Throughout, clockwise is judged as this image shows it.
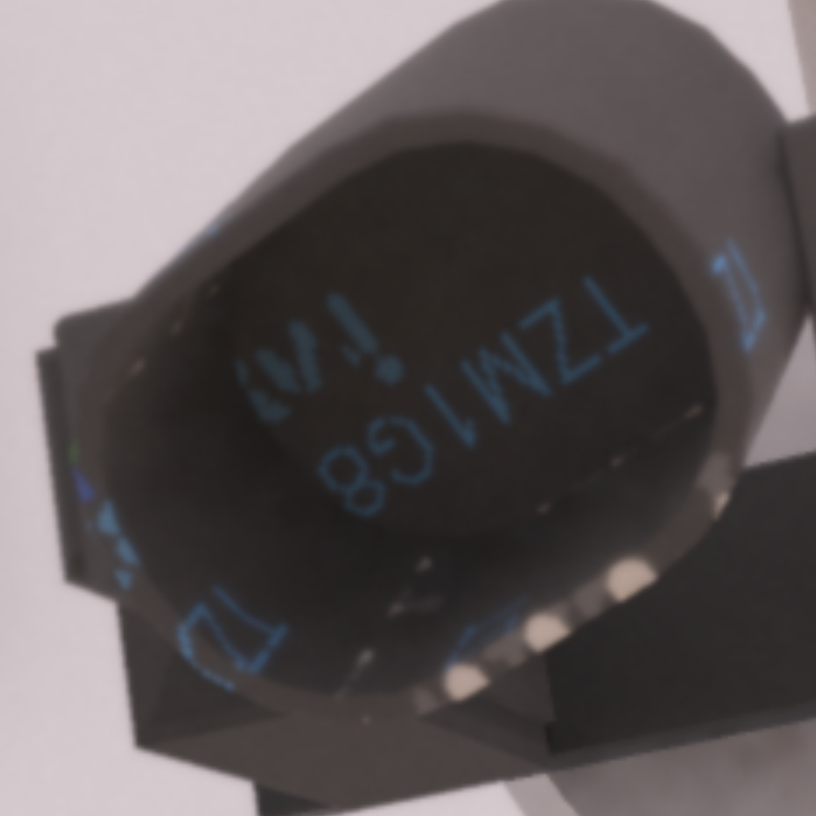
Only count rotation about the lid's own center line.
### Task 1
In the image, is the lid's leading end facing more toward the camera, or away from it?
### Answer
Toward
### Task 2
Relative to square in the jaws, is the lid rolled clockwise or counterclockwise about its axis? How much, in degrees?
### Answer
Counterclockwise, 20°
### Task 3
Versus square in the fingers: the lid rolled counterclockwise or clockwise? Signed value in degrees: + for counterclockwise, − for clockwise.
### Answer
20
